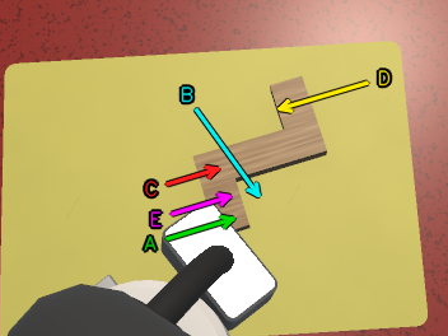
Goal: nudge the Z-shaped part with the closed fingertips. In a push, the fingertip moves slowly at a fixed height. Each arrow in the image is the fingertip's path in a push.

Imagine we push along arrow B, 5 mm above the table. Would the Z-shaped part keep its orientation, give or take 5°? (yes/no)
no
